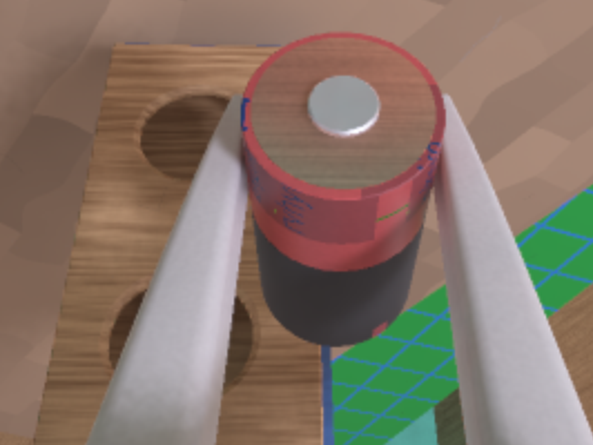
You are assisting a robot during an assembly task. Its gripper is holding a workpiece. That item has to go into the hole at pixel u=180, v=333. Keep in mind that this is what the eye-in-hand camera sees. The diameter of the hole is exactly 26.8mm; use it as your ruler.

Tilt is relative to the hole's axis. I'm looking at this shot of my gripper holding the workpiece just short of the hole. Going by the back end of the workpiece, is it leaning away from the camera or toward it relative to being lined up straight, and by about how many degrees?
Toward the camera, 8°
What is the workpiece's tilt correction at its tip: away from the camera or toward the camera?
The tip needs 8° toward the camera.
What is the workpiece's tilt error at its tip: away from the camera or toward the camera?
The tip is off by 8° away from the camera.
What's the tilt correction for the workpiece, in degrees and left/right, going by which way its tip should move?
3° left
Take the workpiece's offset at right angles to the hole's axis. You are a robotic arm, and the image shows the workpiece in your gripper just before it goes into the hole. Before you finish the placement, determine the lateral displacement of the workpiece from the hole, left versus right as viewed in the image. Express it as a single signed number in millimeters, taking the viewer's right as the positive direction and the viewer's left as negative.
+28 mm
